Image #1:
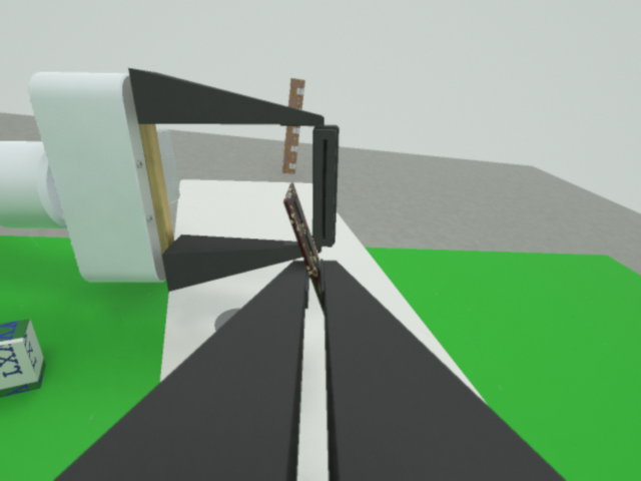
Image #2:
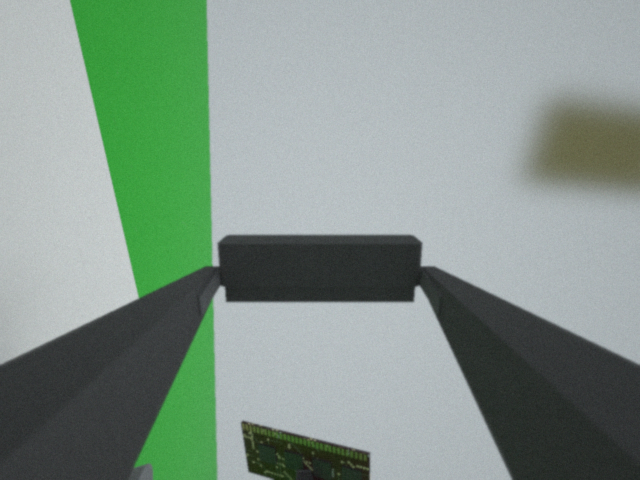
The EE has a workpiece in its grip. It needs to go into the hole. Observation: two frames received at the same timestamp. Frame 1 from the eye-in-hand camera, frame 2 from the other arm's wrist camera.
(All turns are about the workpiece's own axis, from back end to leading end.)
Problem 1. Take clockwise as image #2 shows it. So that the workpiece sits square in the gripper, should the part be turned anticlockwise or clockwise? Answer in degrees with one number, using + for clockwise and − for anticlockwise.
-18.3
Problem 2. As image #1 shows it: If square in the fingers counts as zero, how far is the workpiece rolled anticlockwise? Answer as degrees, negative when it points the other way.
18.3
